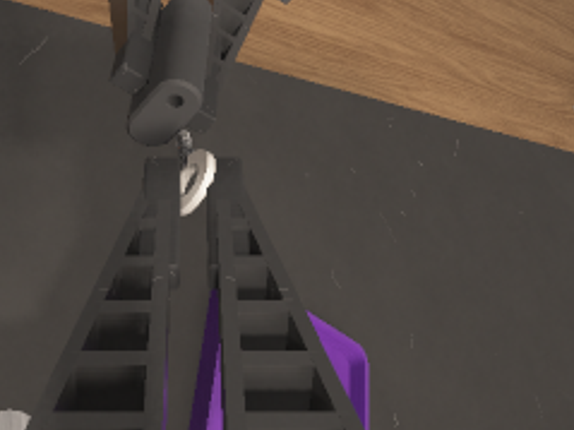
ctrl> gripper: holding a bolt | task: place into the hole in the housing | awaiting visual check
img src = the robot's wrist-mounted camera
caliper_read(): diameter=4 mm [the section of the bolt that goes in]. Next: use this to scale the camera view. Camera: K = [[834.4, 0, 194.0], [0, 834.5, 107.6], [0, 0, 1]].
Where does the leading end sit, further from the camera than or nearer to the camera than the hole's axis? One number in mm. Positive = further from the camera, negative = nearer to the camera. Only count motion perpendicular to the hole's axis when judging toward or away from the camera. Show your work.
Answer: Leading end at [183, 136], hole at [175, 101]
Gap along the axis ≈ 3.7 mm
Pushed straight in, it lands at [184, 127]
Its miss has a component of 24.9 px further from the camera
Scale that way ≈ 2.86 px/mm
Offset = 24.9 / 2.86 = 8.7 mm
=> 8.7

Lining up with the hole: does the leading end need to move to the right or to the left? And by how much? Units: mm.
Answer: 3.4 mm left

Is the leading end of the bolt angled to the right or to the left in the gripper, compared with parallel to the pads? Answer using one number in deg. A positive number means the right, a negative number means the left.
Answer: -6

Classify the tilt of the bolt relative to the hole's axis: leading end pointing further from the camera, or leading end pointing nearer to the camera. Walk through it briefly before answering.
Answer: If it were straight, the bolt would be seen about 42° from end-on
It's seen about 33° from end-on
Its rear end leans 42 - 33 = 9° nearer to the camera, so its leading end points further from the camera
=> further

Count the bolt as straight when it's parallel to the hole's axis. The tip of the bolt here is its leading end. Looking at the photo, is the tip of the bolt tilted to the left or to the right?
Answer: To the left.
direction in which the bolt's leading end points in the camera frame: [-0.11, -0.51, 0.86]
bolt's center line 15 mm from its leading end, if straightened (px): [178, 176]
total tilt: 14°
